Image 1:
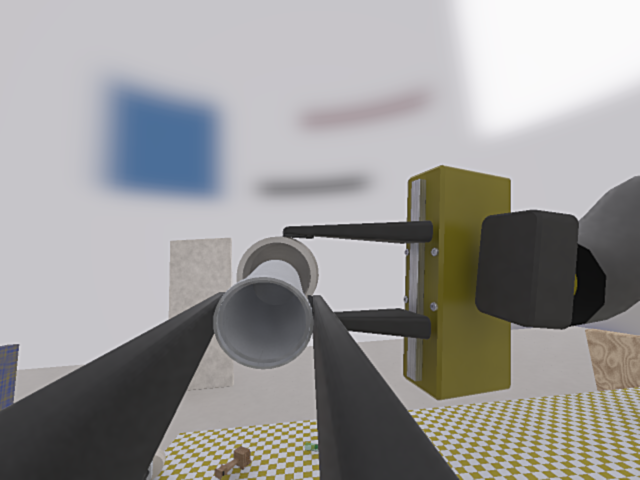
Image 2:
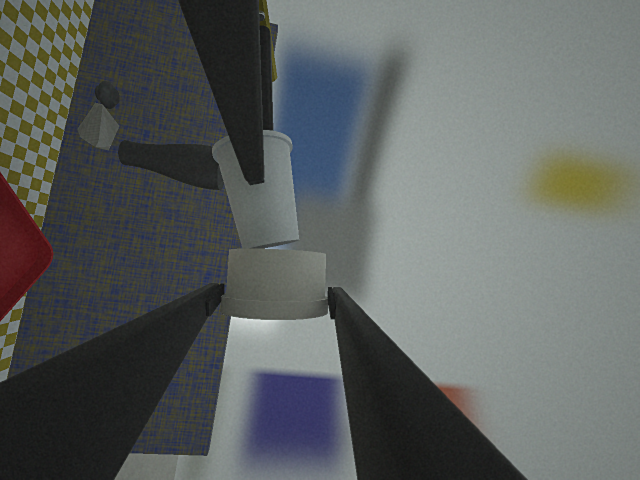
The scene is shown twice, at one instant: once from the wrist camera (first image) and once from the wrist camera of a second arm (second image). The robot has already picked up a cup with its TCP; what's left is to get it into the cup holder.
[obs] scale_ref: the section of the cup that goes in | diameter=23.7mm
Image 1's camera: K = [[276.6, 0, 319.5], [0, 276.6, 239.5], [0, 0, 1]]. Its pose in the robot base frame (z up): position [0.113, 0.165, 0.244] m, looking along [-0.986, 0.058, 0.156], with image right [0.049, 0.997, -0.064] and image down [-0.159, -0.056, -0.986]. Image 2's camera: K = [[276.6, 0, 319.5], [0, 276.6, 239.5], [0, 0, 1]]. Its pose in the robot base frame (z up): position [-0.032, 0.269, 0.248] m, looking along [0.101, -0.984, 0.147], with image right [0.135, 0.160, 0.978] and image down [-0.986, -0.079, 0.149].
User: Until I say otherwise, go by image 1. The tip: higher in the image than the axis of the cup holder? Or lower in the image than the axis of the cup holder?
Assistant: lower
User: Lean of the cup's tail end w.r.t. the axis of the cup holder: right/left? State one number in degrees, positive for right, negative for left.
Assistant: +2
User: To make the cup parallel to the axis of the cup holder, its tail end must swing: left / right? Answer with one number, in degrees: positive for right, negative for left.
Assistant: -2
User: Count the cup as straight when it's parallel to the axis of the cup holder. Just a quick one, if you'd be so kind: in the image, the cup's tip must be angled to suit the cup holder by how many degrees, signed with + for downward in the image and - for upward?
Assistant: +14°
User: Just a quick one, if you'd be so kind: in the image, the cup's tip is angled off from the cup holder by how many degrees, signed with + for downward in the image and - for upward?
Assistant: -14°
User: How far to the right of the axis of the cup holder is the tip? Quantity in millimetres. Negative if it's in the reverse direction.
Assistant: -0.1
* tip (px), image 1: (275, 283)
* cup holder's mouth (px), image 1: (276, 276)
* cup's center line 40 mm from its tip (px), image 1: (264, 321)
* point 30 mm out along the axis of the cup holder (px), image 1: (267, 281)
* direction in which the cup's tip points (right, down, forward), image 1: [-0.06, -0.18, 0.98]
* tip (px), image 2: (271, 245)
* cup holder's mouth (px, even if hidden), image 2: (278, 252)
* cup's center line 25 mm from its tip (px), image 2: (260, 187)
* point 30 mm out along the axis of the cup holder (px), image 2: (282, 183)
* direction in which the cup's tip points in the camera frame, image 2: [0.20, 0.98, -0.05]
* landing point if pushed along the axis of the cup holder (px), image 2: (271, 252)
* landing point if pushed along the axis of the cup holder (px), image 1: (276, 282)
